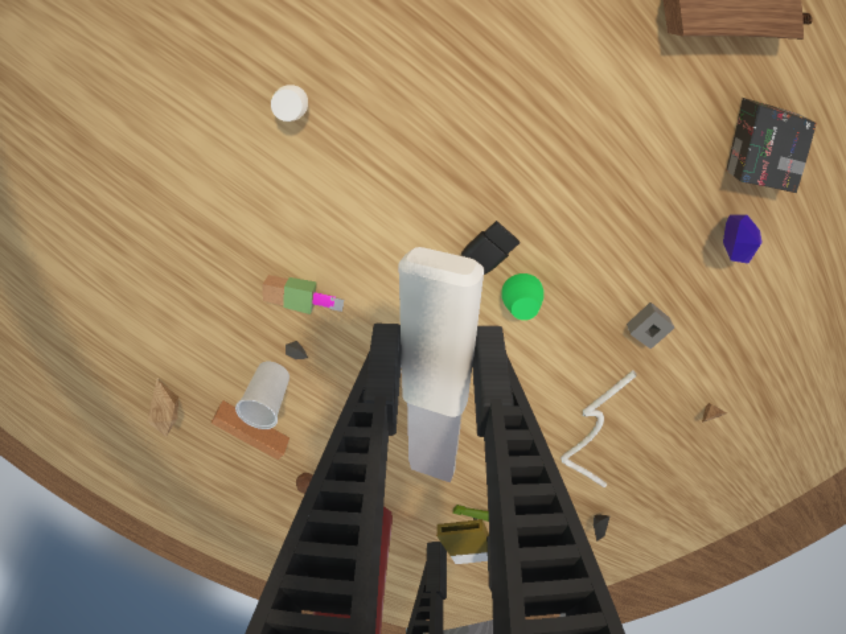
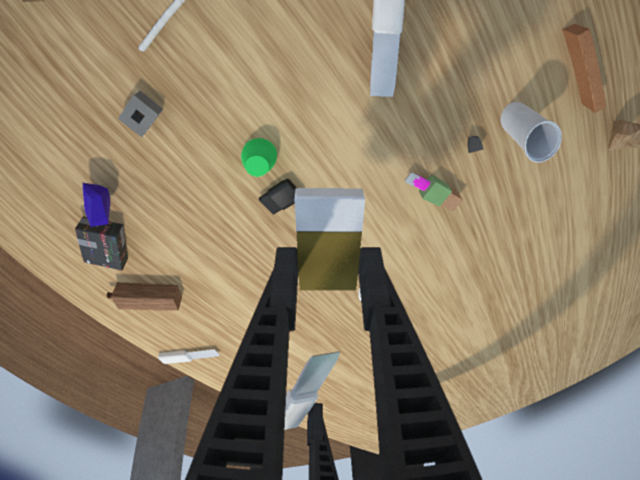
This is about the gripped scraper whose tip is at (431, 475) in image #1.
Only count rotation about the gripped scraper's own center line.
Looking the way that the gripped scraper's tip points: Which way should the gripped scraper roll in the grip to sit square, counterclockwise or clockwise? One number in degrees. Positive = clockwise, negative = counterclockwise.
-21
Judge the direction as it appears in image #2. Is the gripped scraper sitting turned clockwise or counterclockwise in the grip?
Counterclockwise
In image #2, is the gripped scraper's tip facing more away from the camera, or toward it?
Toward
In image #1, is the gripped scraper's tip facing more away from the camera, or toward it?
Away
